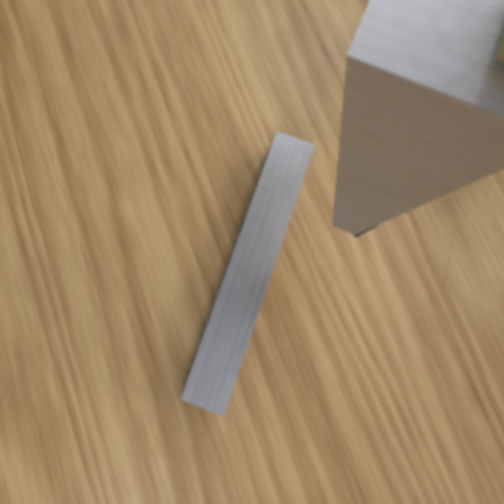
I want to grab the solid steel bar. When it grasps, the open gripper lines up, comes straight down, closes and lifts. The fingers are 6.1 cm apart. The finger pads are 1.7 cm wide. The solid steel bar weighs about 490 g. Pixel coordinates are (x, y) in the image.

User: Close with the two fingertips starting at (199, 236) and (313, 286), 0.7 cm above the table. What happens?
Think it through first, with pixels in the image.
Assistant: Way in: clear.
The fingers overlap it by 1.7 cm from their tips.
Width at the pads: 1.9 cm
Once gripped, the pads press on it head-on.
Weight: about 490 g
Center of mass: (248, 267), 0.5 cm horizontally from the middle of where it's gripped
The pads can hold that.
Answer: It's held firmly, and lifts cleanly.
